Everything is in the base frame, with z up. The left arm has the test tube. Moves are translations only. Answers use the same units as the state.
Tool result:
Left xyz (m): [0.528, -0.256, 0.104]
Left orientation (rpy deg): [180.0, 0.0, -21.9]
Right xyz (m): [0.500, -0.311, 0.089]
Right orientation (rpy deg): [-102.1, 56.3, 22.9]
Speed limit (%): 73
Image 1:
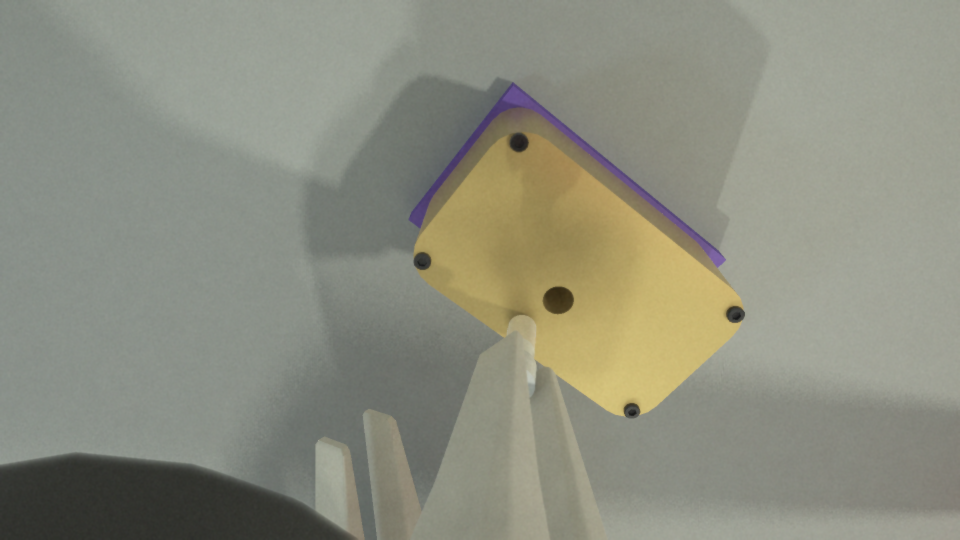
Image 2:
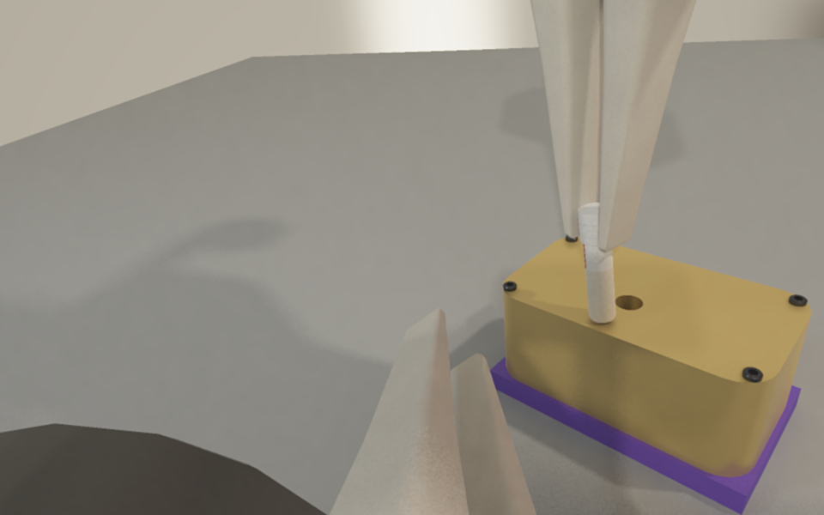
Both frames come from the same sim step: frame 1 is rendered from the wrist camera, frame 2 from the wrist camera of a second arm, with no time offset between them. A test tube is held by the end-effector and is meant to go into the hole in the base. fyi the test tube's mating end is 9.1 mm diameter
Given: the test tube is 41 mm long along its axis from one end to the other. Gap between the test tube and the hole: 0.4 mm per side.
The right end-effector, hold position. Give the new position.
[0.500, -0.311, 0.089]

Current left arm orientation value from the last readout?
[180.0, 0.0, -21.9]
